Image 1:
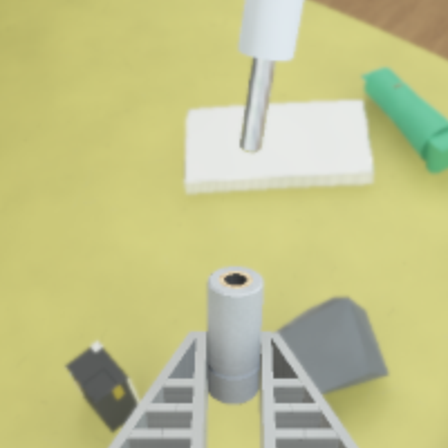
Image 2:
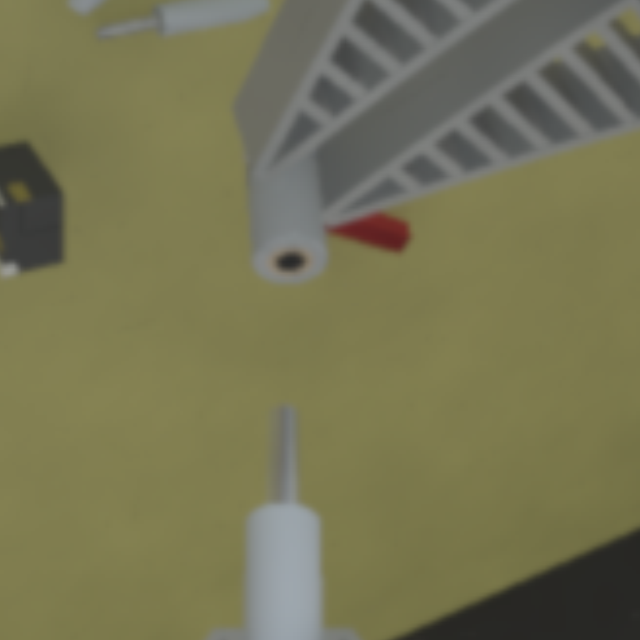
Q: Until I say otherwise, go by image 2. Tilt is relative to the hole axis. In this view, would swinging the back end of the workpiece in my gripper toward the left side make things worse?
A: Yes

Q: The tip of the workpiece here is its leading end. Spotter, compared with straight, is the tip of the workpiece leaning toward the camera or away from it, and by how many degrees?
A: Away from the camera, 4°

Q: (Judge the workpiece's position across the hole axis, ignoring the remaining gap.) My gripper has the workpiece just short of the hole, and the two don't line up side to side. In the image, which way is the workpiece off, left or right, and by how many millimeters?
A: Left, 3 mm
